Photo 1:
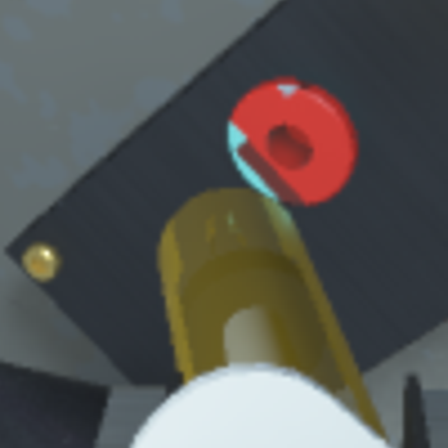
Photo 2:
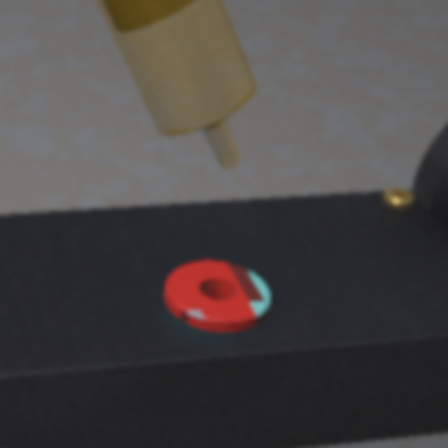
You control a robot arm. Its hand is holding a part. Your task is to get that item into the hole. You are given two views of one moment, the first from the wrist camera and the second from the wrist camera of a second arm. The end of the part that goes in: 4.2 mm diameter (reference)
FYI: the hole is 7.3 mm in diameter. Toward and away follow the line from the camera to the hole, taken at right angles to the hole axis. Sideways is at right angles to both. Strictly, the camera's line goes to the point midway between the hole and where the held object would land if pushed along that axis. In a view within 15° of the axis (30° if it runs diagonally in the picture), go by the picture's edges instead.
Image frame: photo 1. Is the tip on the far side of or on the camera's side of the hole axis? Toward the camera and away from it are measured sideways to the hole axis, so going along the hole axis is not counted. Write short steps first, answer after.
Photo 1: tip at (220,222), hole at (289,147)
Photo 2: tip at (232,165), hole at (218,289)
Let g be the gap along the axis, d the offset away from photo 1's camera, and s the offset to the right in photo 1
s ≈ -0.7 mm
In photo 1 it looks 13.0 mm out along the axis: 0.56 g + 0.83 d = 13.0
In photo 2 it looks 20.8 mm out along the axis: 0.83 g + 0.32 d + 0.47 s = 20.8
Solving: g = 26.2 mm, d = -2.0 mm
Final answer: Camera's side
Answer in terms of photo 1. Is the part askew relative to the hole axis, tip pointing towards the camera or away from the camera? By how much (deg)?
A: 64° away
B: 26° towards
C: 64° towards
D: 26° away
D
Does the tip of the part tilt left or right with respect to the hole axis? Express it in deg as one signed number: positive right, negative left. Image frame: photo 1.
-18
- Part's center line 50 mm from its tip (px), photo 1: (275,402)
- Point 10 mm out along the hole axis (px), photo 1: (263,178)
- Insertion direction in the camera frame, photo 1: [0.33, -0.45, 0.83]
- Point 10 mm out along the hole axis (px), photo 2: (226,243)
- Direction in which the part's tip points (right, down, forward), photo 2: [0.46, 0.78, 0.42]
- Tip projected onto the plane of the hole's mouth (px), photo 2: (209,293)
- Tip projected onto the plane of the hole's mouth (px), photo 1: (292,134)
